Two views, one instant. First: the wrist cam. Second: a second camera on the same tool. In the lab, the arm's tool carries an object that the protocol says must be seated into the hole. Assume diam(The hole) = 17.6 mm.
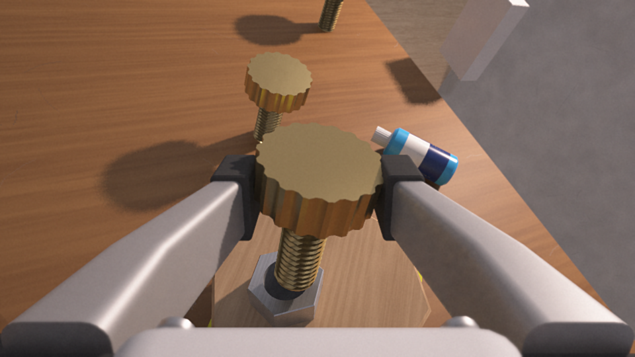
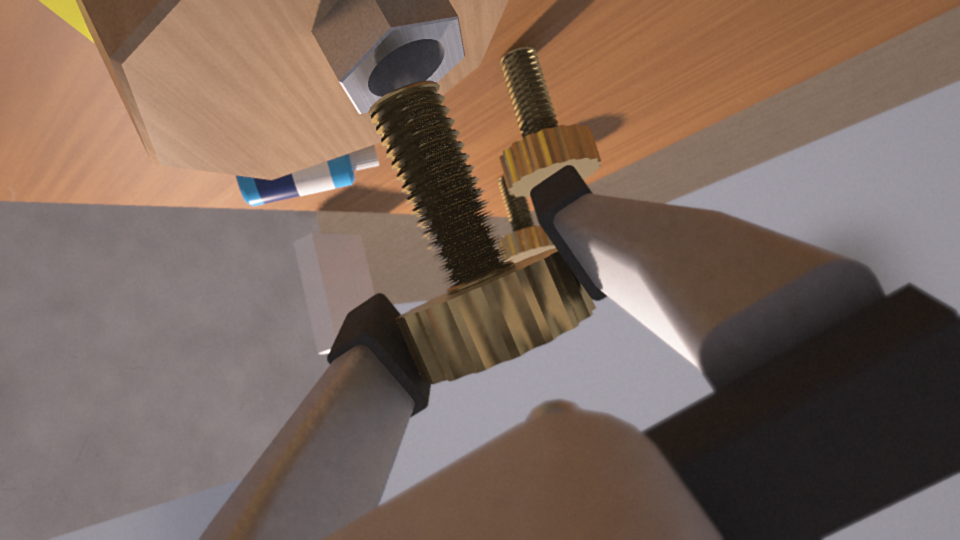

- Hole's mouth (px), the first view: (286, 278)
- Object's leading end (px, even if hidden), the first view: (295, 274)
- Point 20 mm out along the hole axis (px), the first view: (284, 251)
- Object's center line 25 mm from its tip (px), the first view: (305, 227)
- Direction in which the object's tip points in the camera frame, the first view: [-0.18, 0.77, 0.61]
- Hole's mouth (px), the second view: (406, 69)
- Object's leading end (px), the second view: (402, 97)
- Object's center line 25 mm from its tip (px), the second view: (451, 210)
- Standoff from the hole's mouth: 5 mm
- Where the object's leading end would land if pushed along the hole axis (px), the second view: (391, 77)
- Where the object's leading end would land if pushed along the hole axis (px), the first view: (295, 280)

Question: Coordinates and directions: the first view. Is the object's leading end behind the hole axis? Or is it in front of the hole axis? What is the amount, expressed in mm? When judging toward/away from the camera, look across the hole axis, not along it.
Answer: 1 mm in front

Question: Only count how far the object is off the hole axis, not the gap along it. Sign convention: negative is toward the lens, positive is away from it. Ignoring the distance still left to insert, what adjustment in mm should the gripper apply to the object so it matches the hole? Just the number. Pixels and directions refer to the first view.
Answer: 1

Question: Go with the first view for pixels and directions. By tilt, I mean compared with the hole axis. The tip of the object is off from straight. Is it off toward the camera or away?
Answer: toward

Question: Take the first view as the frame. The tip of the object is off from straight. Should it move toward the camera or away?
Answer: away

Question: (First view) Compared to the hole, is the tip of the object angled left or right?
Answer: Left.

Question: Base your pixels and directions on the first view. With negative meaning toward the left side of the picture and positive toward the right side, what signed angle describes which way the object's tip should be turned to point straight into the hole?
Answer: +9°

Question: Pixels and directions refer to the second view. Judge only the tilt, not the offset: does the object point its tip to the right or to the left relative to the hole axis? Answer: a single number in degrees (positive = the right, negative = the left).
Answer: 7

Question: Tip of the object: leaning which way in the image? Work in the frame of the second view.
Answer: Right
